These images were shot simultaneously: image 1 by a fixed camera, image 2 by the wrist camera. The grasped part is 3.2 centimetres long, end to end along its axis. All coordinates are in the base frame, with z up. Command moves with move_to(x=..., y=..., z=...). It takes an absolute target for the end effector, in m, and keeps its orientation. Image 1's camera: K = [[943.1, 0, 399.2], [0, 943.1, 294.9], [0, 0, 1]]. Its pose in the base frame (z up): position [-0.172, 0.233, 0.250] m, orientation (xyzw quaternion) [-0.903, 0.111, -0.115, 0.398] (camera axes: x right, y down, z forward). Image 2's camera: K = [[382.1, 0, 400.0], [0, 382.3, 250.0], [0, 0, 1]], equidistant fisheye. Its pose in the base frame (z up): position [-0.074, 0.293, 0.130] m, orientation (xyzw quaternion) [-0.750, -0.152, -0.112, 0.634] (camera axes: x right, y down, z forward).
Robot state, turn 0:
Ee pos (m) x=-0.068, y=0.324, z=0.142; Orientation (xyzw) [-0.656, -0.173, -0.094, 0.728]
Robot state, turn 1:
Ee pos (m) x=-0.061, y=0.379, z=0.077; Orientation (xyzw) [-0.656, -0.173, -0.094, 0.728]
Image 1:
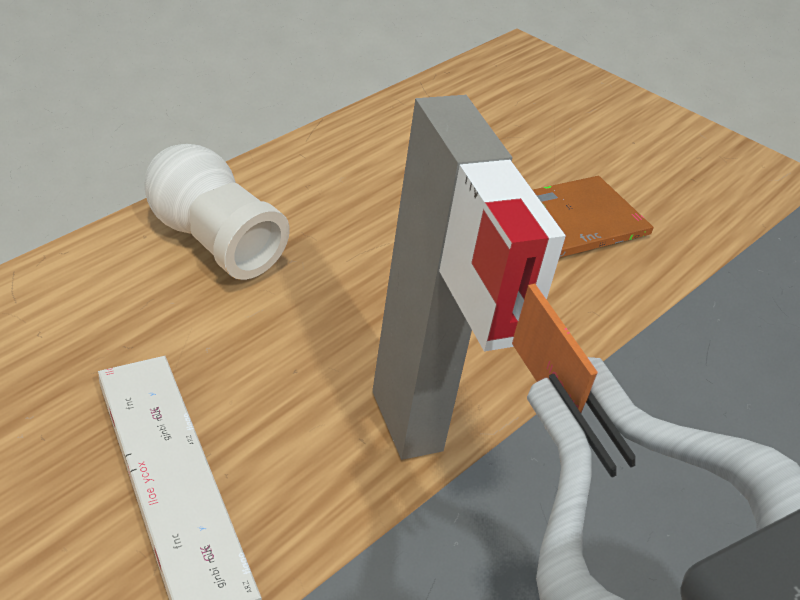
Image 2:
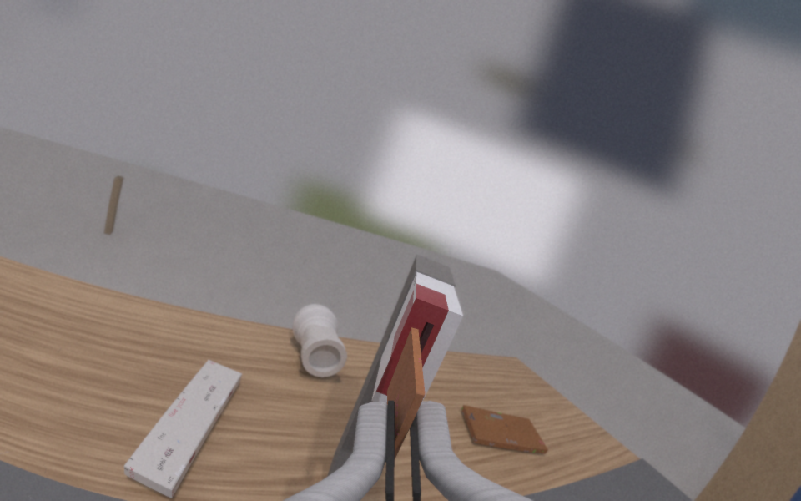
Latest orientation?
[-0.656, -0.173, -0.094, 0.728]
